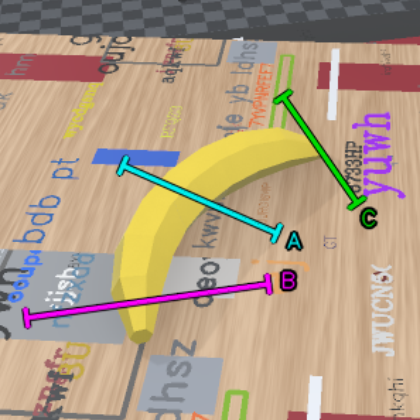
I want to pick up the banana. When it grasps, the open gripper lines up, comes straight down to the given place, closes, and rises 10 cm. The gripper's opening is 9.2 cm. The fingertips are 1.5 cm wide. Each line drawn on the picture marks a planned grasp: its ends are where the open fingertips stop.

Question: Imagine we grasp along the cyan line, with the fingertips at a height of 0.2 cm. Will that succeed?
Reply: Yes
